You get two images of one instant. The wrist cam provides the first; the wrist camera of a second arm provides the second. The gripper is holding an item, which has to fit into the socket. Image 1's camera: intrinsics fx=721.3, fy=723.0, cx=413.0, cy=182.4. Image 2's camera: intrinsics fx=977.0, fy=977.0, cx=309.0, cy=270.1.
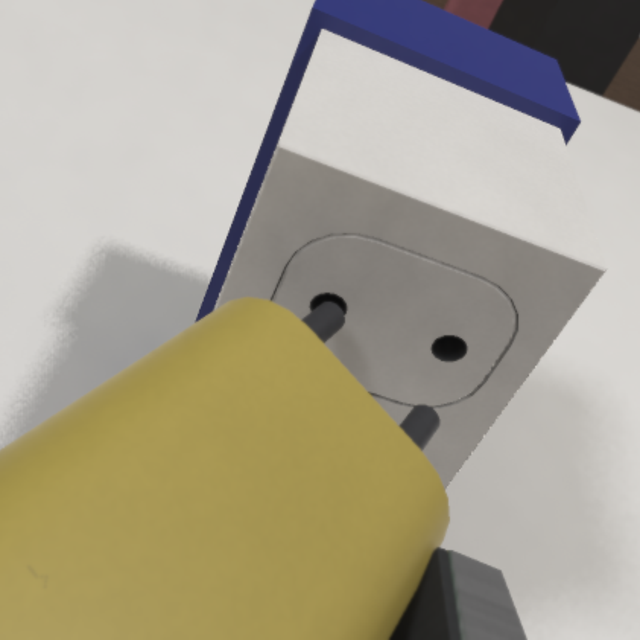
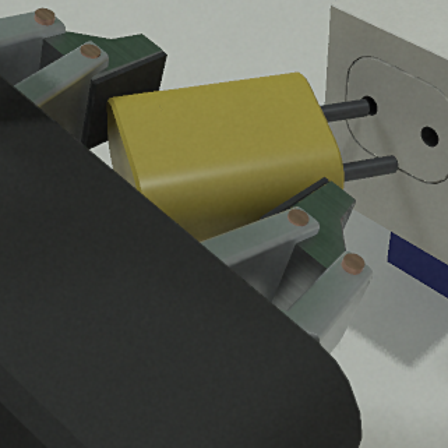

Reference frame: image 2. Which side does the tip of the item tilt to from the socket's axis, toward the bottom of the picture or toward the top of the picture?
Down

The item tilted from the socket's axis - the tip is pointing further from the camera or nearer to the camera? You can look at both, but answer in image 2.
Nearer

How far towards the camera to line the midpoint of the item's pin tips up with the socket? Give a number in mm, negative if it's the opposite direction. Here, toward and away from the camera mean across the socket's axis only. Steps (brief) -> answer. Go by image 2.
Image 2: tip at (381, 134), socket at (398, 120)
Image 1: tip at (379, 364), socket at (389, 328)
Let g be the gap along the axis, d the offset away from image 2's camera, and s the offset downward in image 2
s ≈ 0.6 mm
In image 2 it looks 5.5 mm out along the axis: 0.73 g + 0.69 d = 5.5
In image 1 it looks -1.1 mm across the axis (right is positive): -0.87 d + 0.49 s = -1.1
Solving: g = 6.0 mm, d = 1.6 mm
=> 1.6

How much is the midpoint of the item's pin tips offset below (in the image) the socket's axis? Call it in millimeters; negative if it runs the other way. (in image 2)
0.6

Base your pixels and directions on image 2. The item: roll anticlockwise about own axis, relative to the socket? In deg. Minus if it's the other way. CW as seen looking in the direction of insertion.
-13
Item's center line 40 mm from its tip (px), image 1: (174, 583)
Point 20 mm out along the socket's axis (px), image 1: (382, 442)
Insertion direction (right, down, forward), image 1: [0.02, -0.52, 0.85]
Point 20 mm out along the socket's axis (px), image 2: (345, 154)
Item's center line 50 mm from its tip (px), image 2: (181, 167)
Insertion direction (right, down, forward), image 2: [0.67, -0.48, 0.56]
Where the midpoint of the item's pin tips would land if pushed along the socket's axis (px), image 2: (396, 125)
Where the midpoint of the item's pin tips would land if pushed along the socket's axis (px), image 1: (382, 334)

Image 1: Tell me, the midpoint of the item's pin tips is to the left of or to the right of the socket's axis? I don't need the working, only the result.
Left

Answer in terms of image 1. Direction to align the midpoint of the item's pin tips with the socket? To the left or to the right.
Right
